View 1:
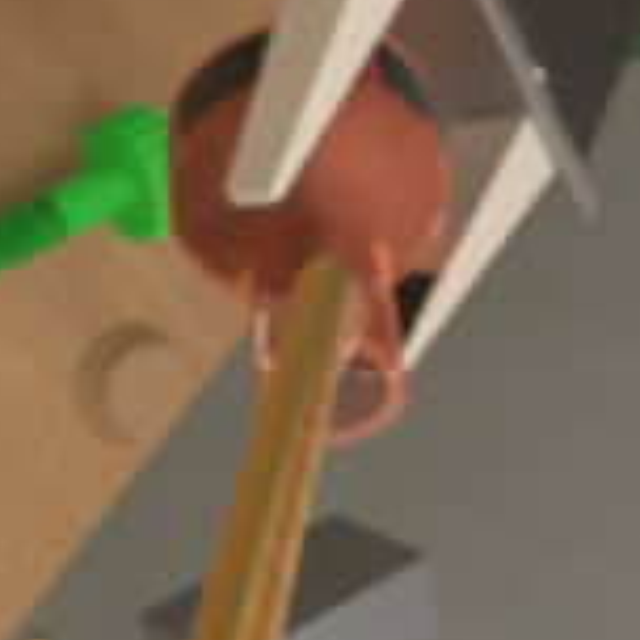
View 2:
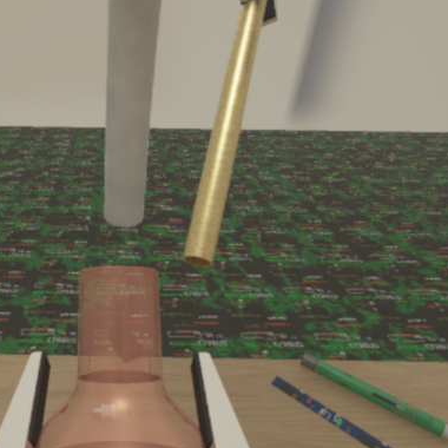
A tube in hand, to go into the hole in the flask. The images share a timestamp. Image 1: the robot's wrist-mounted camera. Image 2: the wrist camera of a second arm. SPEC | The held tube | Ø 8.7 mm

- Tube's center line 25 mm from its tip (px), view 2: x=213, y=186
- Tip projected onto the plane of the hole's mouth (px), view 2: x=197, y=266
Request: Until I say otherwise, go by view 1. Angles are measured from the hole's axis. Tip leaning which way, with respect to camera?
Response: Away from the camera.
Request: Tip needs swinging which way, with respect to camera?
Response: Toward the camera.
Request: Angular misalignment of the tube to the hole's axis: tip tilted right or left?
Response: Right
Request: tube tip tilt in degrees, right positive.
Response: 10.4
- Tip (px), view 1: x=326, y=283
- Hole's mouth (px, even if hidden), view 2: x=118, y=272
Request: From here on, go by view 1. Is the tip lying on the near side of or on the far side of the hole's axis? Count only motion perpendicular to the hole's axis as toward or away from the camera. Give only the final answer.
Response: Near side
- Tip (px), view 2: x=197, y=261
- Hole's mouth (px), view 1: x=330, y=394
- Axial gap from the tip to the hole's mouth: 1.4 mm
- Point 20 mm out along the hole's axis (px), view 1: x=342, y=488
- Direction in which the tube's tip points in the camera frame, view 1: [0.26, -0.52, 0.81]
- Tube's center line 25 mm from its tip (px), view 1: x=303, y=371
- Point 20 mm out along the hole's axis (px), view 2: x=117, y=212
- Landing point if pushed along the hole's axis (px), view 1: x=325, y=277
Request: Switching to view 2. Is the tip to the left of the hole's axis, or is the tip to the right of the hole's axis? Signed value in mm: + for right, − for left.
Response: +23.8
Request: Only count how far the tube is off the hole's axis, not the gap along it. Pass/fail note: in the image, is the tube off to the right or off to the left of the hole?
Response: Off to the right
